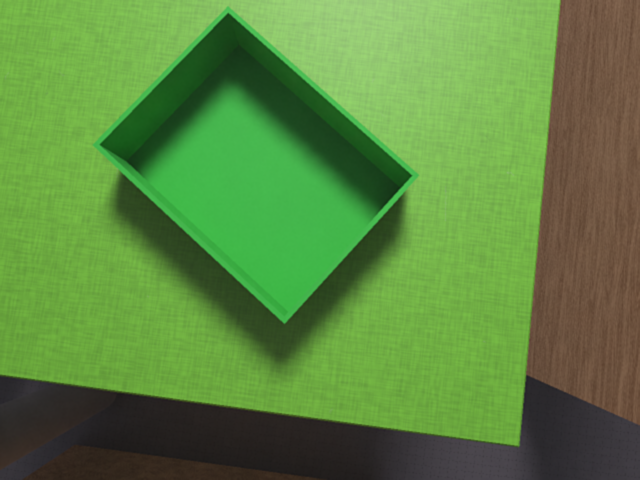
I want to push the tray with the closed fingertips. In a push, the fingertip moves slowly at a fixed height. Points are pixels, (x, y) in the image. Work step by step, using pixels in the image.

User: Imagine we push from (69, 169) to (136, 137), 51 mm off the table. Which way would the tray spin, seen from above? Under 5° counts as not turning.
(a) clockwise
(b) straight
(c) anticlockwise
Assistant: Center of mass: (261, 171)
Looking along the push, its line passes 62 mm left of the center of mass.
Pushing on the left turns it clockwise.
Answer: a
